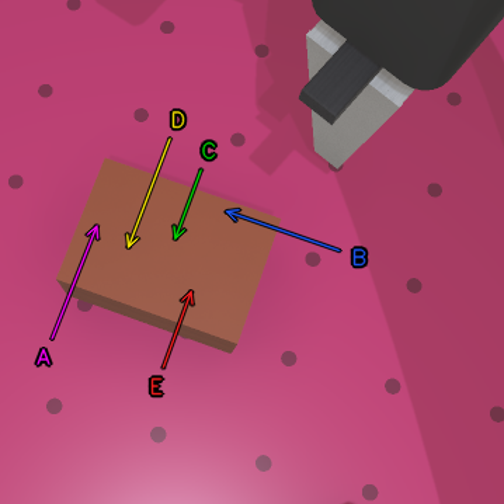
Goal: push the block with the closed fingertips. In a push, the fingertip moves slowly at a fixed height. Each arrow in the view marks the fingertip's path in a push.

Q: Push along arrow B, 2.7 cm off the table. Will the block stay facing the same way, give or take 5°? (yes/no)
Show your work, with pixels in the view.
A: The push goes from [339, 250] to [226, 211].
In the view, it goes mostly left.
The center of mass is at [169, 258]. Projected to the push's height, it's at [169, 252].
The push's line passes above the center of mass.
Pushing left, above the center of mass, turns it counterclockwise.
Answer: no
